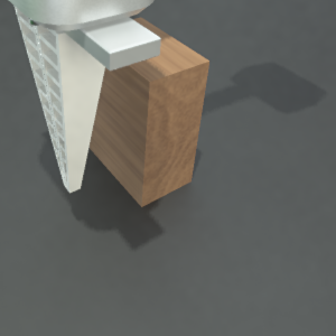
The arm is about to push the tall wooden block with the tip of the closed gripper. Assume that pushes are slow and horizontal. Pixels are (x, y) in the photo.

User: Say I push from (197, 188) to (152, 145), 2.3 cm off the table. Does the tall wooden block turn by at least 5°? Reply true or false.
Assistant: false
